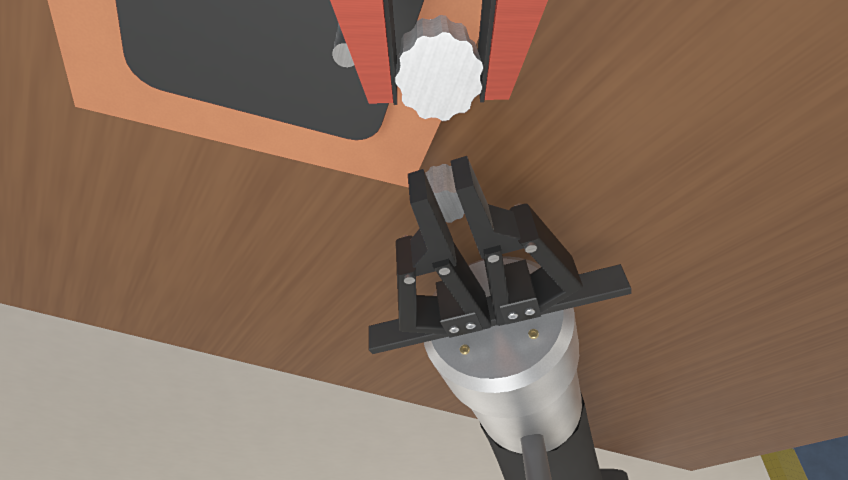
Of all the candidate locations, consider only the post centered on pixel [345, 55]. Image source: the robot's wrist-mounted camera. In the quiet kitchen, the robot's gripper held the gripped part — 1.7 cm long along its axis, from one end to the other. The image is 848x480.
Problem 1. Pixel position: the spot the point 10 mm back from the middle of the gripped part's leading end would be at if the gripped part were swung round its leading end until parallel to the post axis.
(438, 78)
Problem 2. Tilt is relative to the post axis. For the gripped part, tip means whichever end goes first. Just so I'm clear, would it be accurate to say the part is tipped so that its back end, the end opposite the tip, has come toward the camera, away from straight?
Yes
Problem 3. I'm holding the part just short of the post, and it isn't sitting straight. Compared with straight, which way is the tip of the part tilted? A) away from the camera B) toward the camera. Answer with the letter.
A
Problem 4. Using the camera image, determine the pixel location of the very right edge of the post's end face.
(358, 56)
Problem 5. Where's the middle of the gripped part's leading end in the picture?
(437, 57)
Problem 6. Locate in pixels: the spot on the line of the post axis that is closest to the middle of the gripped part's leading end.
(344, 61)
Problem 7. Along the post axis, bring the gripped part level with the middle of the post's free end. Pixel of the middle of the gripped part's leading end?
(436, 51)
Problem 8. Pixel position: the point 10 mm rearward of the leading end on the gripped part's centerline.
(438, 69)
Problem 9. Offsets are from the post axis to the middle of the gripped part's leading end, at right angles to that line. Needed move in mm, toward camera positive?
-4 mm
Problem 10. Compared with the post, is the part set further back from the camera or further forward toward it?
Further forward
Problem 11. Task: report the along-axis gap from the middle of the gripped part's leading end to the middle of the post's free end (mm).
3
